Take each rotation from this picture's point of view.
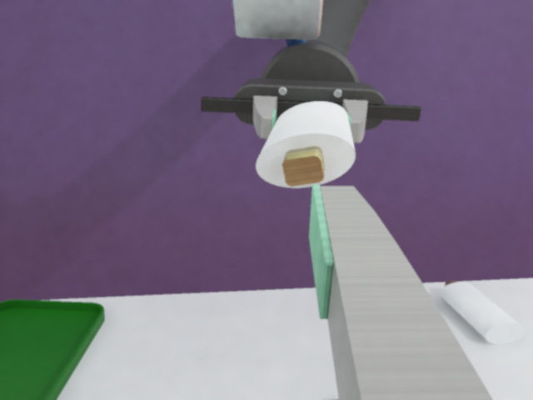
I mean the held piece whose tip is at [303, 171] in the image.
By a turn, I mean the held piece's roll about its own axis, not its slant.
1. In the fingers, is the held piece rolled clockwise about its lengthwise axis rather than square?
no
